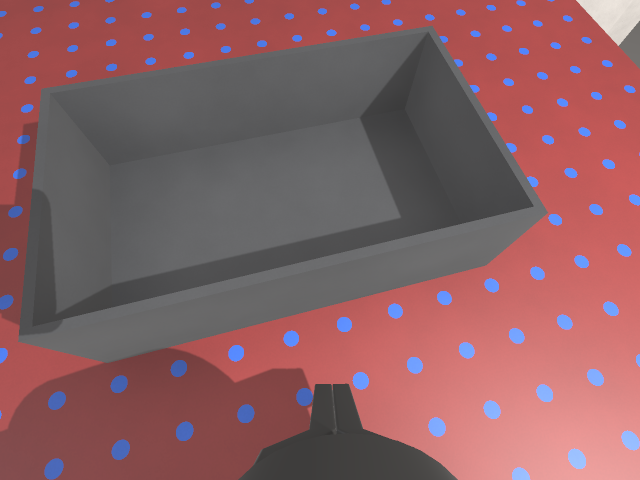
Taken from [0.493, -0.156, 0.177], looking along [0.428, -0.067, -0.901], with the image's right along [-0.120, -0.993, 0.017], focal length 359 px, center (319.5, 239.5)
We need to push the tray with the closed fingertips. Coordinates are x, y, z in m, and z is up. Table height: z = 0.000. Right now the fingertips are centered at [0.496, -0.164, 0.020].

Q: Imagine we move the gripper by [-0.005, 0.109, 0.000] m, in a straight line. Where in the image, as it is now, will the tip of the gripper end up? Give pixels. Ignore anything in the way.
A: [45, 455]

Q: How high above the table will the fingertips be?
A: 0.020 m

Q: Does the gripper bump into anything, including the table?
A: No

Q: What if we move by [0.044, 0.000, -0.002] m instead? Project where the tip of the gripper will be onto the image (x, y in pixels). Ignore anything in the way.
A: [318, 295]

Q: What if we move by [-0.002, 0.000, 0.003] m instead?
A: [333, 406]

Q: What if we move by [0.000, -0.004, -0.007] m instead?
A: [341, 400]

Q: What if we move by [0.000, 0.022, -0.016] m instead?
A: [280, 408]

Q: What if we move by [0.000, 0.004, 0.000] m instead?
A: [322, 402]
